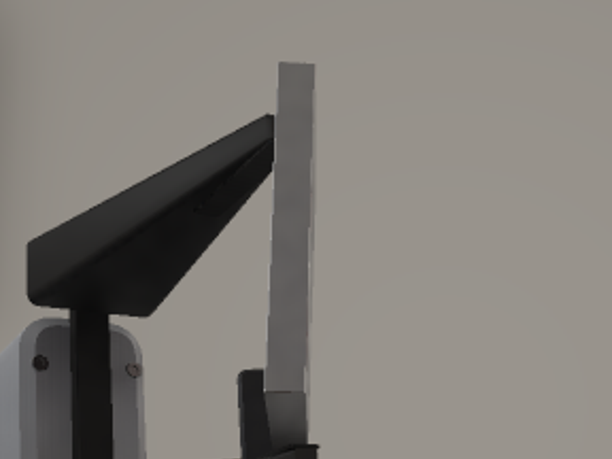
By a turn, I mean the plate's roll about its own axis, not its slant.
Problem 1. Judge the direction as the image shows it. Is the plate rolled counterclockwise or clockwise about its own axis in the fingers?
clockwise
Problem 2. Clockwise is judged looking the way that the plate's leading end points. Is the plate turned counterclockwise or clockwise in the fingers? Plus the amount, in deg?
counterclockwise, 6°
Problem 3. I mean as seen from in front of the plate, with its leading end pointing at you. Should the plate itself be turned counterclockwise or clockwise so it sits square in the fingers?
counterclockwise
